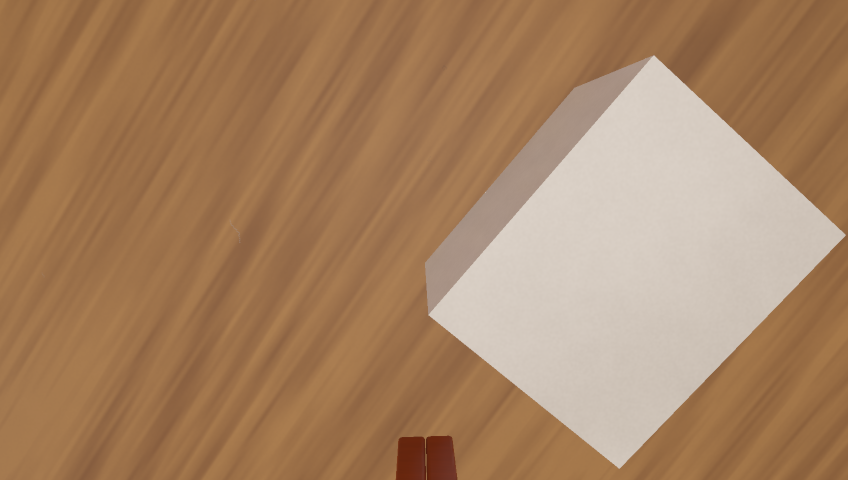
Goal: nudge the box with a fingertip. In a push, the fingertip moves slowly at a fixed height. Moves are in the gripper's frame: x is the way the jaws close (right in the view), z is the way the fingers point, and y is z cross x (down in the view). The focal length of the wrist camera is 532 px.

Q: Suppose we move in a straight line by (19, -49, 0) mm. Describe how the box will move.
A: It slides, and turns clockwise by about 25° (seen from above).
